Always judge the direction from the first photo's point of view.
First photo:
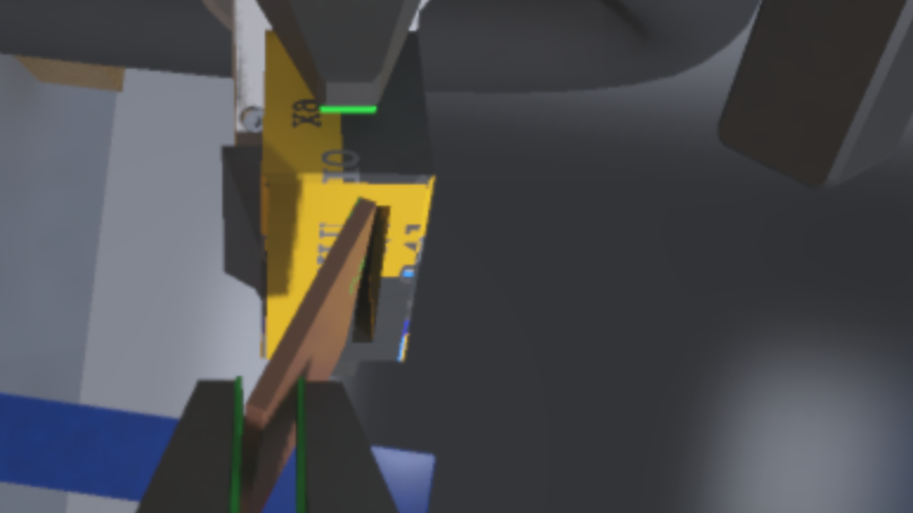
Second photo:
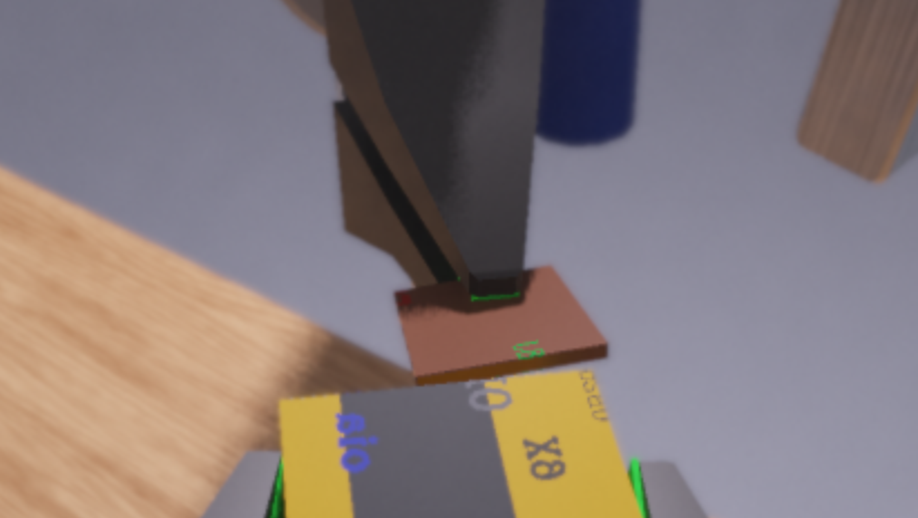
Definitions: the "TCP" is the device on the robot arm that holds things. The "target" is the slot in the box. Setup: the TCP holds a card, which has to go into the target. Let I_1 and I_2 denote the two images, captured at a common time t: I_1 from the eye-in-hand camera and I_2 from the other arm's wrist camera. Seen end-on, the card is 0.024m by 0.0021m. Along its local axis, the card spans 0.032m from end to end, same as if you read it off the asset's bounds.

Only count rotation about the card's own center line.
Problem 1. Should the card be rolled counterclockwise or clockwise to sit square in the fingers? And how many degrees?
Counterclockwise, 5°
